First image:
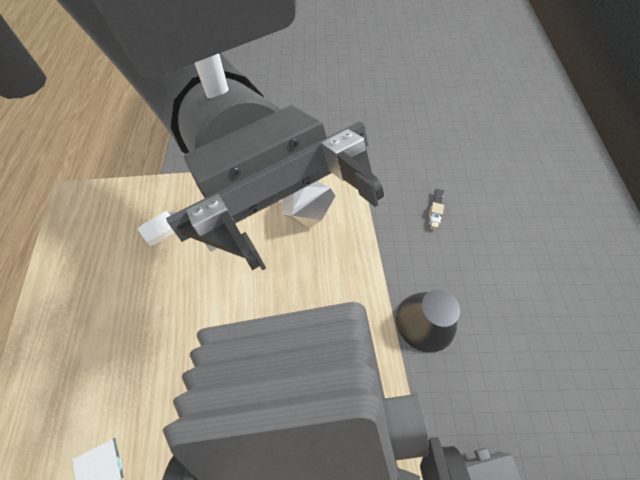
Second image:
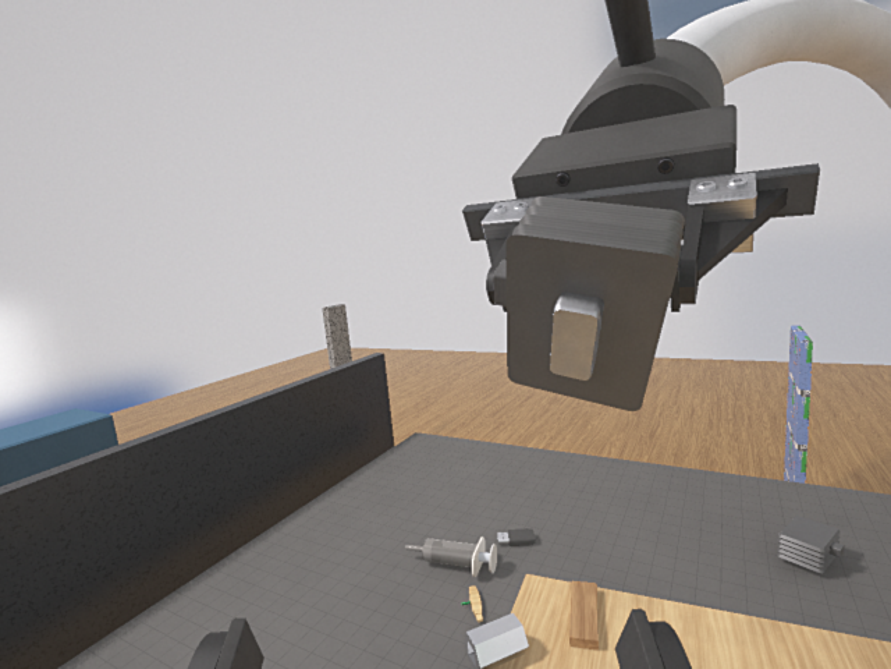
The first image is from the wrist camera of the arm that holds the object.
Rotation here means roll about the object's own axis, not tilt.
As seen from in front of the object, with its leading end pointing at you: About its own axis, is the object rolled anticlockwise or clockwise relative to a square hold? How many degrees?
Clockwise, 13.1°
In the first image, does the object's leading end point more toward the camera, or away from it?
Away
